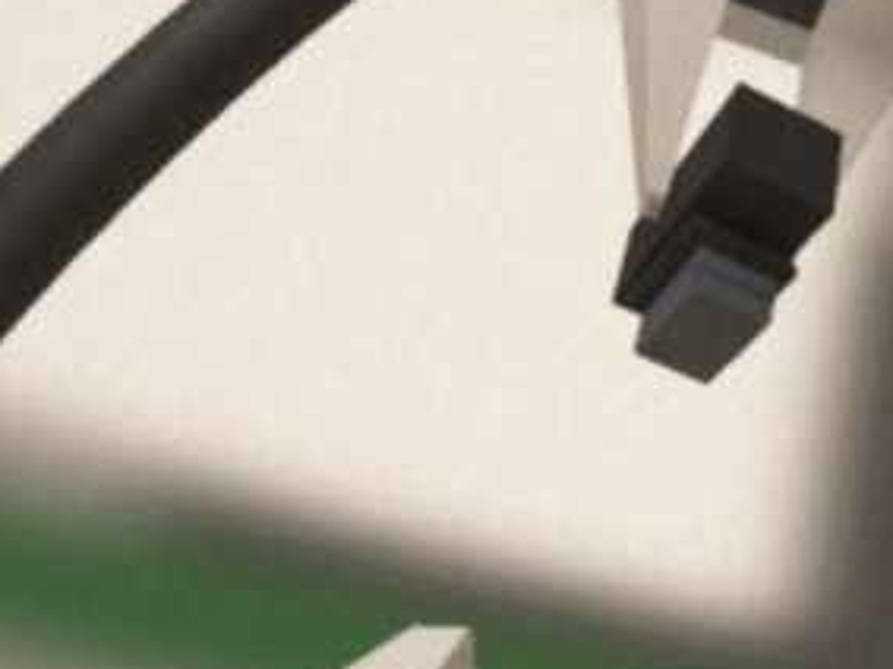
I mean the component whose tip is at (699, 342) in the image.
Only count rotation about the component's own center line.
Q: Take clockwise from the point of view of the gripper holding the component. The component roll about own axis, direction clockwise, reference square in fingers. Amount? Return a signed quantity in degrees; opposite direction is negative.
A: -11

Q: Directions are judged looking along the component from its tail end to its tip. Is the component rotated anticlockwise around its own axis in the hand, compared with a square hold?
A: Yes

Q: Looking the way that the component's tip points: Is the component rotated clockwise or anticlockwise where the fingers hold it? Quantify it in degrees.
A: 11° anticlockwise
